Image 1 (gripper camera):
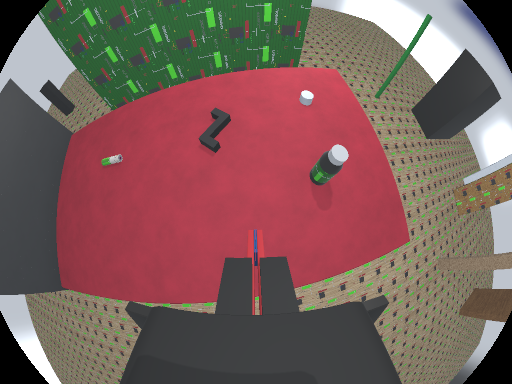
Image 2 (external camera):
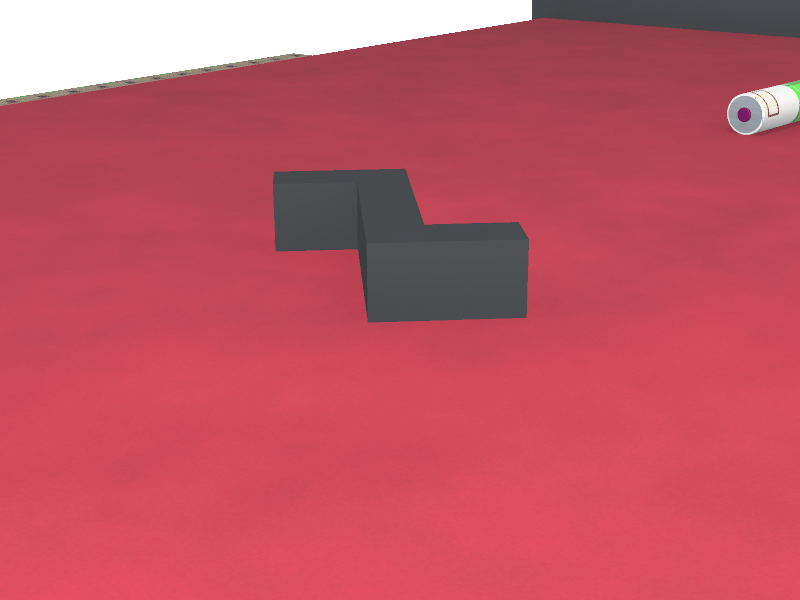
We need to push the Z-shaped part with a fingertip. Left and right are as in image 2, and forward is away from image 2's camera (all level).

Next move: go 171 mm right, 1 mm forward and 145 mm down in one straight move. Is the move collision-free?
Yes
